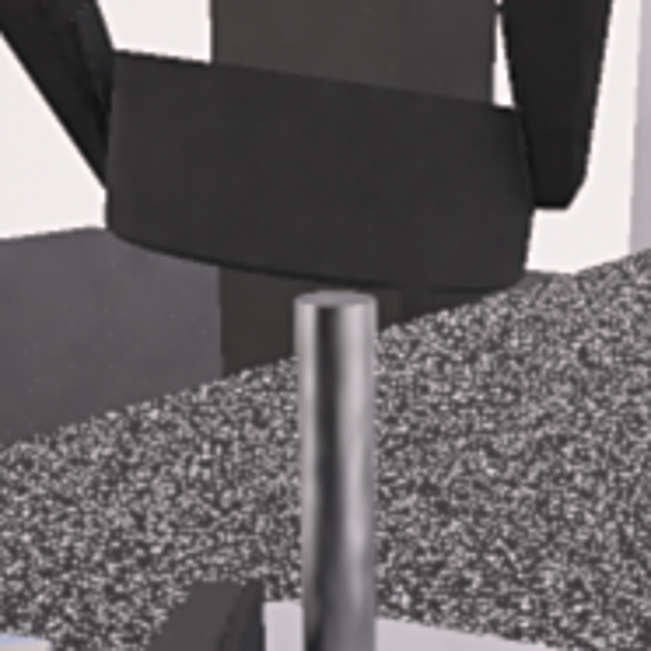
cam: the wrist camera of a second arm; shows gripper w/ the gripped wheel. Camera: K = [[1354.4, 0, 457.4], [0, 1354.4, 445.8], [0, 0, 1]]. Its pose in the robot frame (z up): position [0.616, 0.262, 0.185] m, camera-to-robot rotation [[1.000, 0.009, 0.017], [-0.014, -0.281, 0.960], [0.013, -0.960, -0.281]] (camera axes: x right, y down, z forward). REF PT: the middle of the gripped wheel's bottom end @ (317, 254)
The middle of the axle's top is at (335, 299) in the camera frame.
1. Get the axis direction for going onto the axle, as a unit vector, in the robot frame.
[0.00, 0.00, -1.00]
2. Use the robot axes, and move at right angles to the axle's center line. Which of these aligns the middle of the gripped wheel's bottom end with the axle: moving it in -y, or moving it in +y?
+y
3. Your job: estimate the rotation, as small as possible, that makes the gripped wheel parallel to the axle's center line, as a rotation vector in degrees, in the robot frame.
[2, -7, 0]
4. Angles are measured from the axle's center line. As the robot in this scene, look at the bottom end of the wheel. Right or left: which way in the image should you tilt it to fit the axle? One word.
right
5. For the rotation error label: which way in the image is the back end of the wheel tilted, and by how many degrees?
Right, 8°
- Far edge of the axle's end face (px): (335, 292)
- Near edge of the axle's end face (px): (335, 306)
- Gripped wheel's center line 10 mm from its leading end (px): (329, 149)
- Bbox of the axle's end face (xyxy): [295, 292, 375, 306]
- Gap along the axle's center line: 4.9 mm
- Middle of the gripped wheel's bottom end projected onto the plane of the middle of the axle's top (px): (318, 304)
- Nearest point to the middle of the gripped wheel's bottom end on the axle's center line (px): (334, 250)
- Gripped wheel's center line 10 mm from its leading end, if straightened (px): (315, 148)
